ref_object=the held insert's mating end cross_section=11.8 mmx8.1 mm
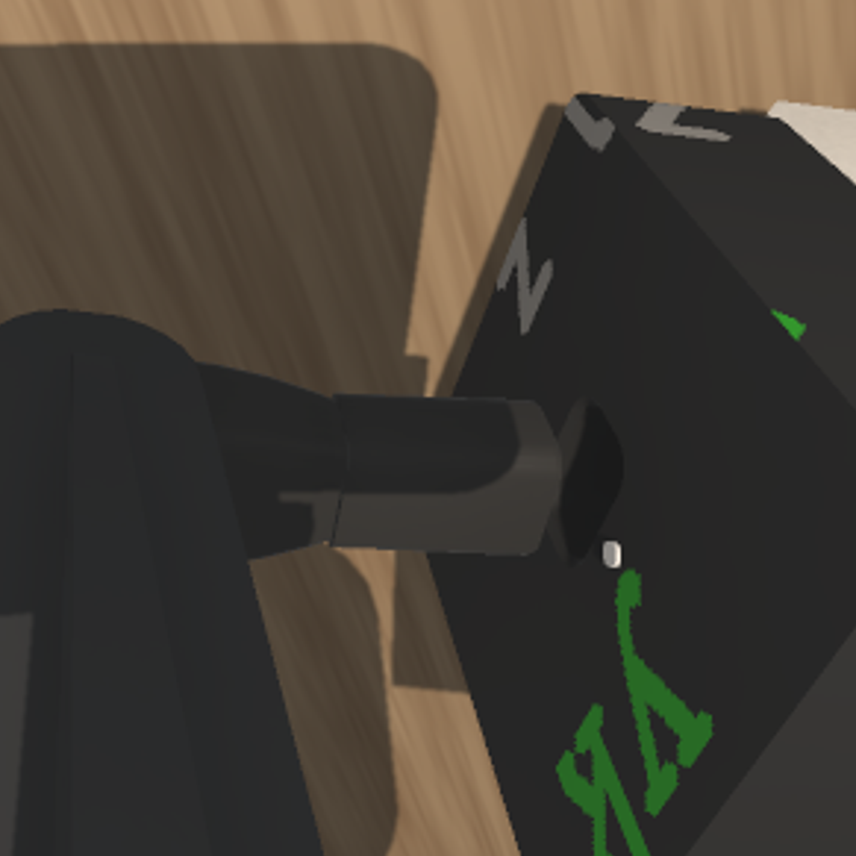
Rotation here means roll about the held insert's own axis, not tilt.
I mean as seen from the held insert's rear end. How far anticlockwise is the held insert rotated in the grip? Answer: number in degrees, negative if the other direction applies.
-12

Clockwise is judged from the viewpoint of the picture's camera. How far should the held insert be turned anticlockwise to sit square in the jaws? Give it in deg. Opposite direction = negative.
12

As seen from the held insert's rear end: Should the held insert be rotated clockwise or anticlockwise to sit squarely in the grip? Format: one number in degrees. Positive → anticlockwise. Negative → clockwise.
12

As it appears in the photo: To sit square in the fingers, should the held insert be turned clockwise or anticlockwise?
Anticlockwise
